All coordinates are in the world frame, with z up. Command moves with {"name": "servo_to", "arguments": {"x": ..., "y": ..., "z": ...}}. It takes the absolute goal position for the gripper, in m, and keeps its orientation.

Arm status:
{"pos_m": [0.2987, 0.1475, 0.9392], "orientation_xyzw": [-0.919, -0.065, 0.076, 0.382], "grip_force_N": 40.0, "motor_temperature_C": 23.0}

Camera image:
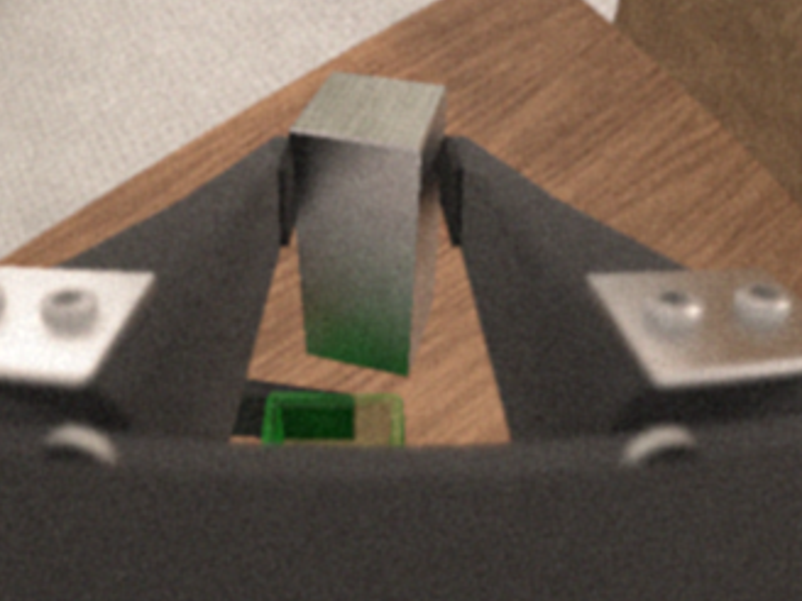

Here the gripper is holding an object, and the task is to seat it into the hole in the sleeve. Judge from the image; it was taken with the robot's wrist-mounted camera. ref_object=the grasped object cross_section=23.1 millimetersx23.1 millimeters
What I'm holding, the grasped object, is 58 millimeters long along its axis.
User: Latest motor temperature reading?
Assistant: 23.0 C
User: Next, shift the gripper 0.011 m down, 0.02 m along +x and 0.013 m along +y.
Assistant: {"name": "servo_to", "arguments": {"x": 0.3187, "y": 0.1605, "z": 0.9282}}
